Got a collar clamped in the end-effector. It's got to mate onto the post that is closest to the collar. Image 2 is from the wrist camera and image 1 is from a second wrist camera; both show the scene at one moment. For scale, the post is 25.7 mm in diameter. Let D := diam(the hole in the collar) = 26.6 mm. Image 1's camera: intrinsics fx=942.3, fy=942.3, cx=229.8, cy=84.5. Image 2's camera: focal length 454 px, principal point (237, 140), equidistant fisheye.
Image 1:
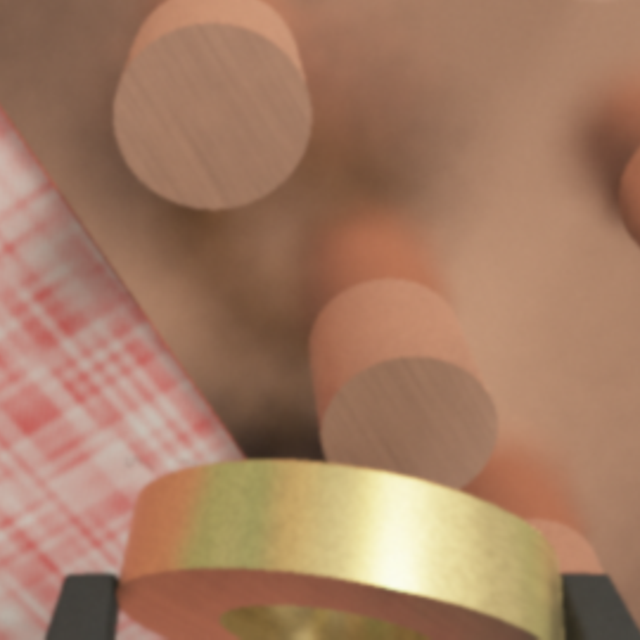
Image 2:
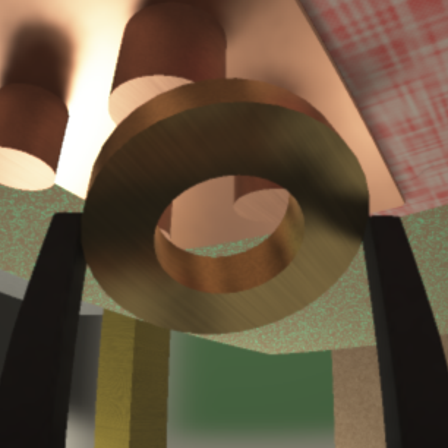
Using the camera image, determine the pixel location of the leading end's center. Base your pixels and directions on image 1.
(339, 541)
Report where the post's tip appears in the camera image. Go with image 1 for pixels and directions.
(409, 432)
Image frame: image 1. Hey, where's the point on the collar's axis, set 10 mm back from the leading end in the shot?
(332, 631)
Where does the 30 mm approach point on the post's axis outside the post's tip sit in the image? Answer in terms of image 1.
(458, 603)
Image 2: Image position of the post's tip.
(165, 113)
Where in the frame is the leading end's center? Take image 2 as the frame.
(222, 205)
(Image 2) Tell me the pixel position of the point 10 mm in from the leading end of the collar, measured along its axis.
(230, 237)
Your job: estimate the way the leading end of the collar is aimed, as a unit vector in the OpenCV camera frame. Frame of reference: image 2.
[-0.17, -0.45, 0.88]
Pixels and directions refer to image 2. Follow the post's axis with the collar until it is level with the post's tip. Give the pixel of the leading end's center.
(224, 115)
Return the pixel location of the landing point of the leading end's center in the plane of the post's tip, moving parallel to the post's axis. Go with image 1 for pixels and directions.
(322, 430)
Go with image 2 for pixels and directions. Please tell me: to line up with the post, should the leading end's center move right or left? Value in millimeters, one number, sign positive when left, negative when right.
12.7
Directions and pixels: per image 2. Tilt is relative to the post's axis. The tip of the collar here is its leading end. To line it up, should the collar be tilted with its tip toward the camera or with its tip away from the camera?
Tilt it 31° with its tip toward the camera.
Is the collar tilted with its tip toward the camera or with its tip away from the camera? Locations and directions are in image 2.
It's tilted 31° with its tip away from the camera.
